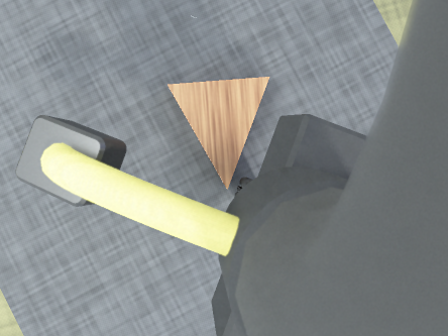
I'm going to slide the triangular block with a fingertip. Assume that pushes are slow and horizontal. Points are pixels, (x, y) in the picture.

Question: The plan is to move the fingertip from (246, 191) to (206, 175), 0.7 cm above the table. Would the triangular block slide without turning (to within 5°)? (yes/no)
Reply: no
